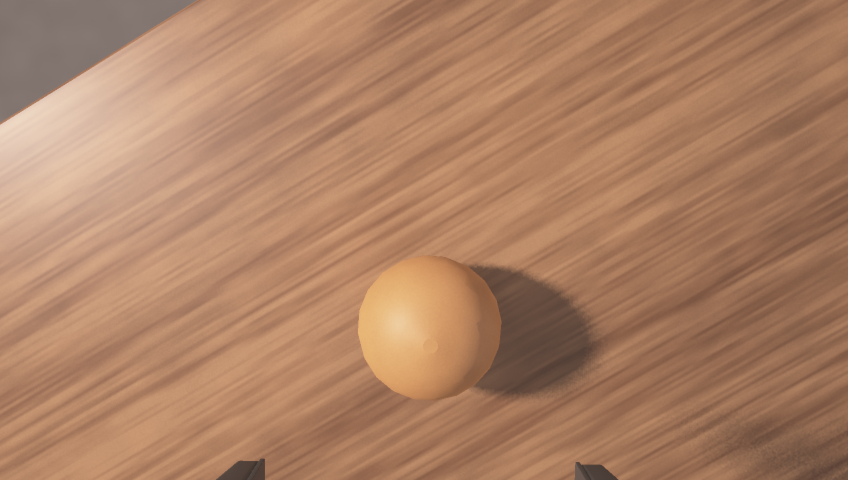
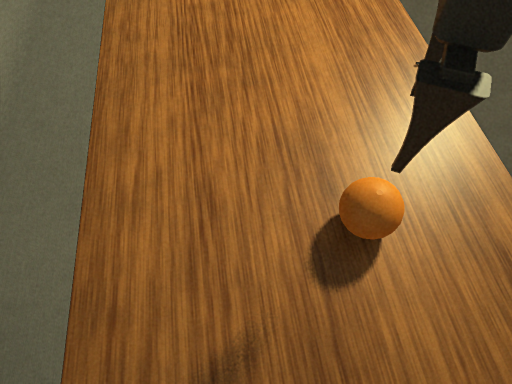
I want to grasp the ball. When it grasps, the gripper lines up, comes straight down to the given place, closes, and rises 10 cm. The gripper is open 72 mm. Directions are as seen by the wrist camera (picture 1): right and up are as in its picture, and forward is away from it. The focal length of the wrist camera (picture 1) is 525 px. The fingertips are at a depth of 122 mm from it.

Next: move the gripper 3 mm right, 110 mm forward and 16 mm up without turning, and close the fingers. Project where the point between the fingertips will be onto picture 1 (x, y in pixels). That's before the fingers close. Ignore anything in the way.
[428, 327]

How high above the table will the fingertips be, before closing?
39 mm

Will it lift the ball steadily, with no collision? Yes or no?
Yes

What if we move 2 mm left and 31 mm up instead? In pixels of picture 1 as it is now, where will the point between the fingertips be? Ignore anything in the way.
[412, 341]
